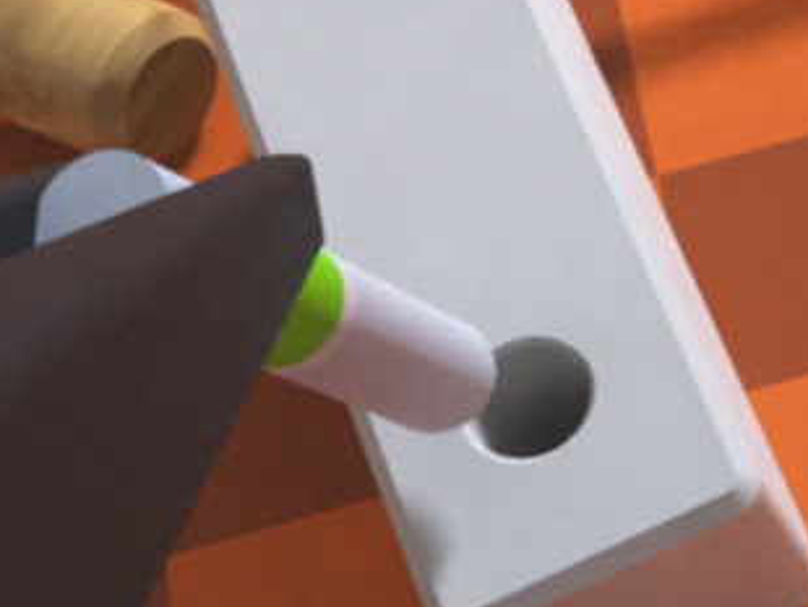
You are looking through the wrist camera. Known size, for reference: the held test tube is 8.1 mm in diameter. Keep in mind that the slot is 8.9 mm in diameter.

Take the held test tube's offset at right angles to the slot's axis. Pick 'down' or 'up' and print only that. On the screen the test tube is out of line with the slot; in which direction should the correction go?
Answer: up

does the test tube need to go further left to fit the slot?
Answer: no

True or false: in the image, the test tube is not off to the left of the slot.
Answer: False

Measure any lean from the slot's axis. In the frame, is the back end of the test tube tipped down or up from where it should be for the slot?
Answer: down

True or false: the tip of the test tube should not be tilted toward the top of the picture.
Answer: True

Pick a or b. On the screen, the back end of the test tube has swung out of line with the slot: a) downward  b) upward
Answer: a

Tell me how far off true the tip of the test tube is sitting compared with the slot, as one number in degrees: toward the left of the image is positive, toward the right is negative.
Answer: -9°
